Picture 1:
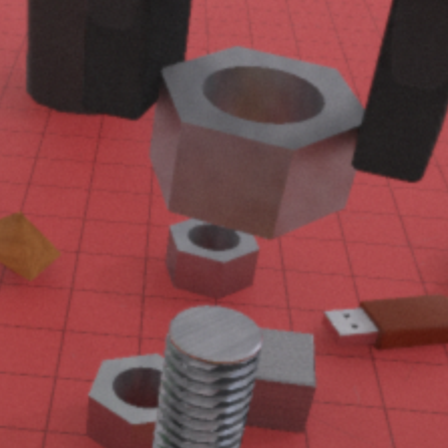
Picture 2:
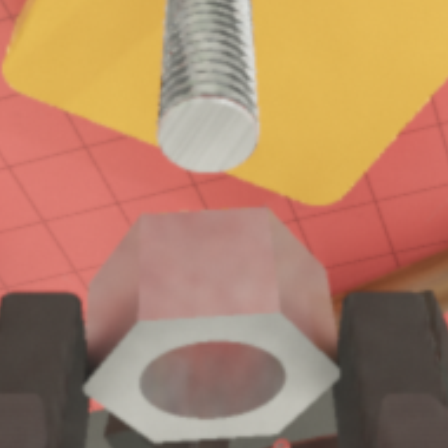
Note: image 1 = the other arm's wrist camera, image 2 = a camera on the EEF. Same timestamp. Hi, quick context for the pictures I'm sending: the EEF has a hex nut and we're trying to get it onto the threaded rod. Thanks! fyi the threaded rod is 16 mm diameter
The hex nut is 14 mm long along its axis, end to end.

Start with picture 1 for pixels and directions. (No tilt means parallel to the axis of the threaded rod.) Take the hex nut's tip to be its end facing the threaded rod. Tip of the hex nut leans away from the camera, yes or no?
Yes

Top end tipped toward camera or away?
toward

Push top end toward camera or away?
away

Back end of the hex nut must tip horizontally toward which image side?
Left

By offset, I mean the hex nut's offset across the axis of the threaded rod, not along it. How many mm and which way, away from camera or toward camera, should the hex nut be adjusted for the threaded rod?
2 mm toward the camera.

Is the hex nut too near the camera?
No
